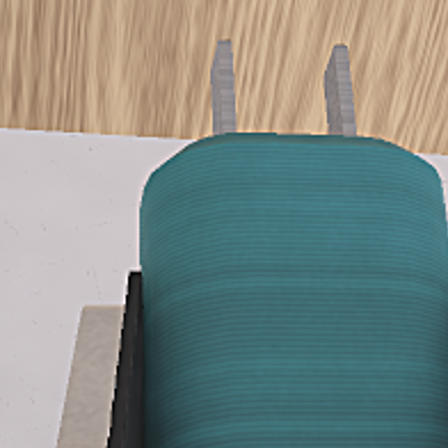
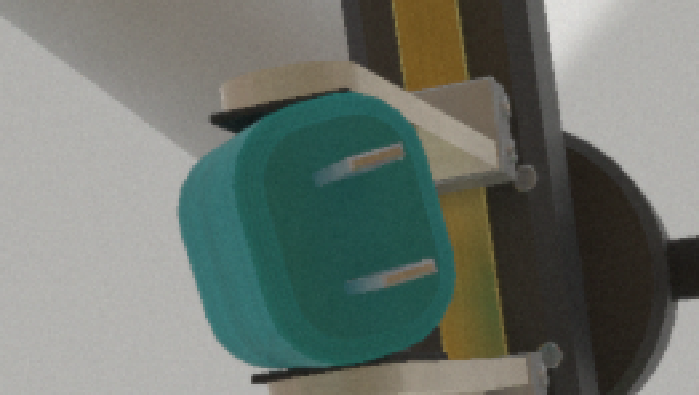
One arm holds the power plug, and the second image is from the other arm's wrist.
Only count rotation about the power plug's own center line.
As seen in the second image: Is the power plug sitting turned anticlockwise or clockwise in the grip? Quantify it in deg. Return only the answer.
9° anticlockwise
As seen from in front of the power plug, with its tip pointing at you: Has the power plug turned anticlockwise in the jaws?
Yes
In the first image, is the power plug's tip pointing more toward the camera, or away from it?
Away
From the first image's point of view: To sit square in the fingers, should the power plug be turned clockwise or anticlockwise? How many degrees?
9° anticlockwise
